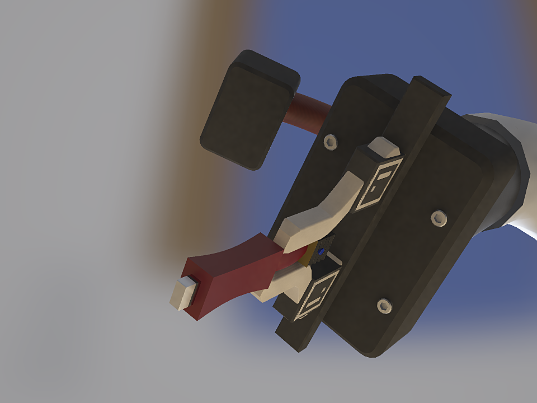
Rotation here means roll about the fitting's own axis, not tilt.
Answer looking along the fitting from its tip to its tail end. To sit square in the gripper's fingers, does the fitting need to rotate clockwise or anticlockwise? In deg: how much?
4° clockwise

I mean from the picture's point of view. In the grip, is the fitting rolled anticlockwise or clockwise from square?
anticlockwise
